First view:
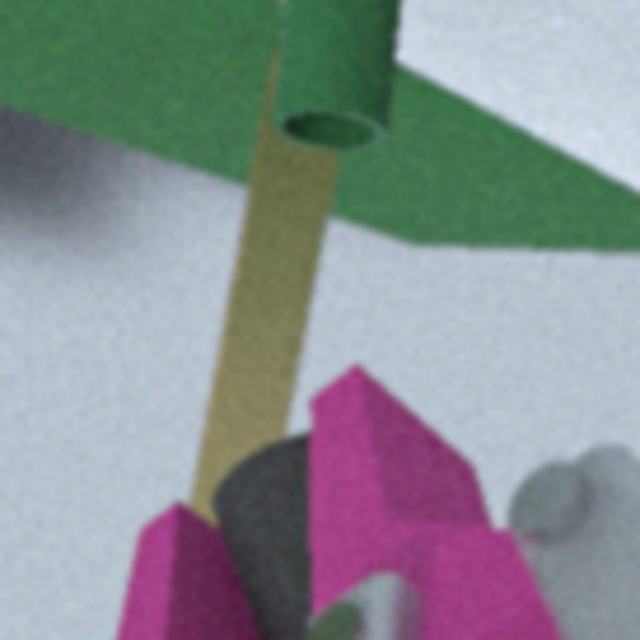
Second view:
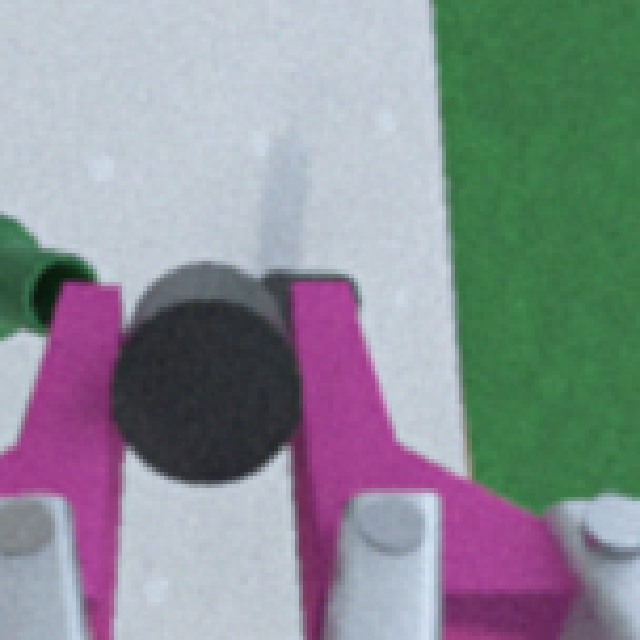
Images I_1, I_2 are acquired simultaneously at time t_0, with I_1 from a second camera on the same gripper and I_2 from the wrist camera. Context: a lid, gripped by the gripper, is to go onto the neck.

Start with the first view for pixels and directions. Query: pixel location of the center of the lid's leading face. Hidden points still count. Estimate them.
(293, 475)
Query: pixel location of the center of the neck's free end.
(330, 131)
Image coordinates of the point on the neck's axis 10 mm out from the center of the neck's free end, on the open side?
(317, 245)
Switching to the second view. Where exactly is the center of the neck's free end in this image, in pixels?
(63, 296)
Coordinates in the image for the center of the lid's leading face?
(206, 339)
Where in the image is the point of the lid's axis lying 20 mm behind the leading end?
(206, 390)
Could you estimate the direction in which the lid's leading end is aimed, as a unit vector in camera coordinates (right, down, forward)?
[-0.01, -0.20, 0.98]
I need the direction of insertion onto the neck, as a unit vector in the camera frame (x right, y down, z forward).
[-0.57, -0.14, 0.81]
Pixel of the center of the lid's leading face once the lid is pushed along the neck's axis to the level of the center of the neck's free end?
(58, 302)
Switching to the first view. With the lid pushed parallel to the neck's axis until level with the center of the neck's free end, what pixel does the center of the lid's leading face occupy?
(331, 127)
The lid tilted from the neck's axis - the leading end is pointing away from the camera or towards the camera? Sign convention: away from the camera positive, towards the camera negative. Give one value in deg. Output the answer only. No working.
23
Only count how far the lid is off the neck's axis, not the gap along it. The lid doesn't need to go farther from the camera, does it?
Yes, it does.
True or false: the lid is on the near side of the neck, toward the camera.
True
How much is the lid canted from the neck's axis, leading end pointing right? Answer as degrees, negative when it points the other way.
-26
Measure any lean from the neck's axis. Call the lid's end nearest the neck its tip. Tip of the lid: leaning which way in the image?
Left
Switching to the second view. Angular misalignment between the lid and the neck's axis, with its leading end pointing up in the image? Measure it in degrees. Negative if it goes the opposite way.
11
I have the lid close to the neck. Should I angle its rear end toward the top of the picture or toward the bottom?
Top
